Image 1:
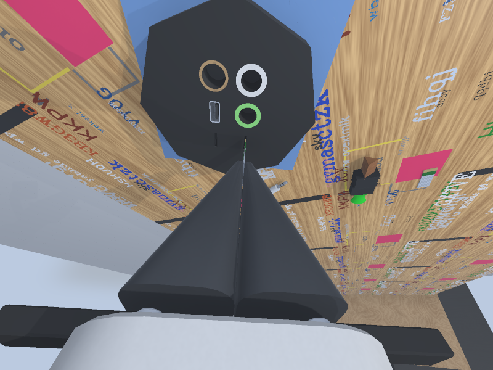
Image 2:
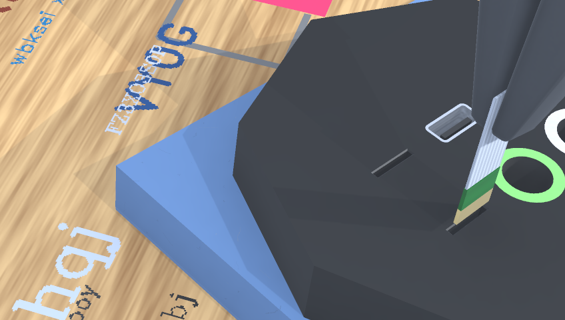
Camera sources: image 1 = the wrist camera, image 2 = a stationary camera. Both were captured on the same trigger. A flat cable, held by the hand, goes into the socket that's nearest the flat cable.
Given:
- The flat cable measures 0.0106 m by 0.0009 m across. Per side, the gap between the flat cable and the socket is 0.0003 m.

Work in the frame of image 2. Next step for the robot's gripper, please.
It's lined up and straight, so slide it straight in.

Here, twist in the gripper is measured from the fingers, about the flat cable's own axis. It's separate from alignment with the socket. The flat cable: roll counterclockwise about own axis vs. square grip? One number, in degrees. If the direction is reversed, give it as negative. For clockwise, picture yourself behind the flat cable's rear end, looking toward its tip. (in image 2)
0
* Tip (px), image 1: [245, 145]
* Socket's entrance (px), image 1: [244, 143]
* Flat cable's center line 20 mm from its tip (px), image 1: [243, 164]
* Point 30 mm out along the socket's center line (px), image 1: [242, 172]
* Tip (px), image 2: [471, 211]
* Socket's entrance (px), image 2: [467, 219]
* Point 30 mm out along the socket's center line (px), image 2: [502, 111]
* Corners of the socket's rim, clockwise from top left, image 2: [447, 229], [481, 204], [487, 208], [453, 234]
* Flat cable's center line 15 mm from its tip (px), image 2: [488, 159]
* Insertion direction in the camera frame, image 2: [-0.11, 0.71, 0.69]
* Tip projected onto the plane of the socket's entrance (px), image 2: [468, 219]
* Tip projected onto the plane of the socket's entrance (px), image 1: [245, 143]

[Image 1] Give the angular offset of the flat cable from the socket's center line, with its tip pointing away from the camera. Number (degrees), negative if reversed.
0
